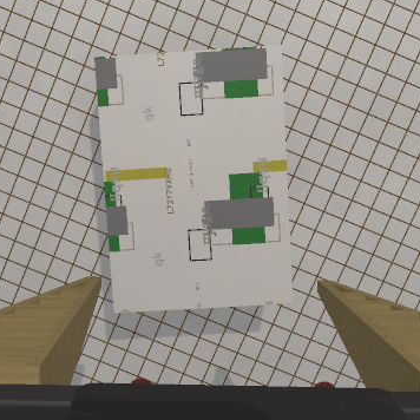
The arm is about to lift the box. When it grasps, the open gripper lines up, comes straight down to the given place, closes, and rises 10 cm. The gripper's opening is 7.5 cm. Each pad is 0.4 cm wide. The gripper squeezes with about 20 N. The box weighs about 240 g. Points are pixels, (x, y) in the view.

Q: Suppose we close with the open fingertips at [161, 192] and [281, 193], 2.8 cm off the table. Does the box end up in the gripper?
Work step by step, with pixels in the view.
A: Way in: a finger hits the box at [158, 210].
Answer: No
